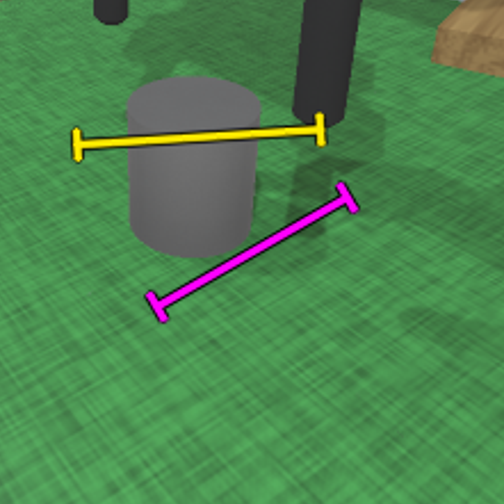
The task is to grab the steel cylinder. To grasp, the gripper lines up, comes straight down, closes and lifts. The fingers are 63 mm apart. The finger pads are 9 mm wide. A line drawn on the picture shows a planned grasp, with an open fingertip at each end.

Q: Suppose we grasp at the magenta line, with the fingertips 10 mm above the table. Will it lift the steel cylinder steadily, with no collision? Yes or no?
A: No
